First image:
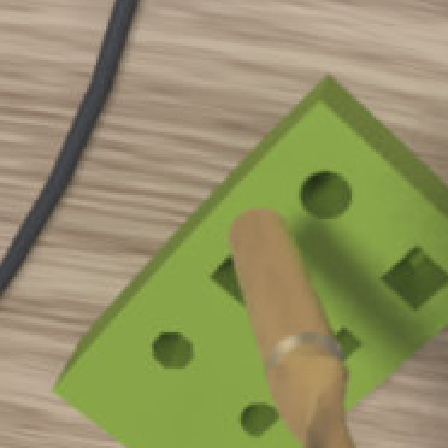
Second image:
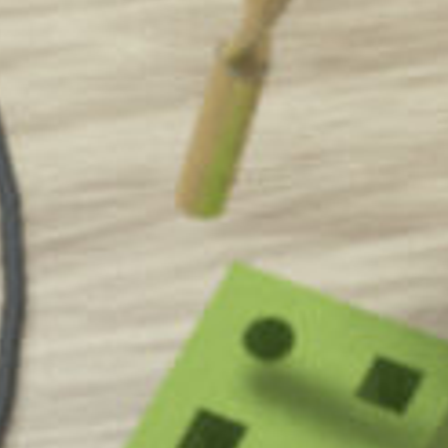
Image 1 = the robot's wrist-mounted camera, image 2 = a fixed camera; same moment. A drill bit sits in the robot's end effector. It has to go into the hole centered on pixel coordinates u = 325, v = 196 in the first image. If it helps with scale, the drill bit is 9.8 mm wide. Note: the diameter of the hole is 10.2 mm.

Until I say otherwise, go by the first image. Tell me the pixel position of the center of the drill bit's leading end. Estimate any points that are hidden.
[258, 234]
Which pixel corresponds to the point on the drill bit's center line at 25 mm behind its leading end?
[283, 305]
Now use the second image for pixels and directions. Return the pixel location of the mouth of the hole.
[269, 338]
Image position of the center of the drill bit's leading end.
[200, 202]
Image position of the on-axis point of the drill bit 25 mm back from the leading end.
[225, 118]
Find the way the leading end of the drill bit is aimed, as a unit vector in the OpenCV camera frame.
[-0.27, 0.57, 0.77]
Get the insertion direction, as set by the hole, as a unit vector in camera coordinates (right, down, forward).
[-0.03, 0.55, 0.84]
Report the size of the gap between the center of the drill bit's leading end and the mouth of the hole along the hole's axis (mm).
39.7
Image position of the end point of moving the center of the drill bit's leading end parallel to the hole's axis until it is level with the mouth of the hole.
[216, 319]
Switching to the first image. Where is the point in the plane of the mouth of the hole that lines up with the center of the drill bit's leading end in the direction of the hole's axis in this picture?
[283, 159]
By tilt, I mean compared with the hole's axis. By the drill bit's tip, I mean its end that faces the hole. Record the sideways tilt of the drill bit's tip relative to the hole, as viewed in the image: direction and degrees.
Left, 15°
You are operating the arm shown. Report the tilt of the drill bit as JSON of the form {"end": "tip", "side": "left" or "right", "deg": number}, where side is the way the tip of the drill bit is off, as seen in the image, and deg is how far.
{"end": "tip", "side": "left", "deg": 15}
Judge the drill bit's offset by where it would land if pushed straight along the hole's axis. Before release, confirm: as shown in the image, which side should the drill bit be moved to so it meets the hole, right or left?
Right
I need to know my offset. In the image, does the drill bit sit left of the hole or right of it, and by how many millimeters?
Left of it, 9.8 mm
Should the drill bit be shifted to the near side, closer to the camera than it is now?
No
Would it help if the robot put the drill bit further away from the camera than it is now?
Yes
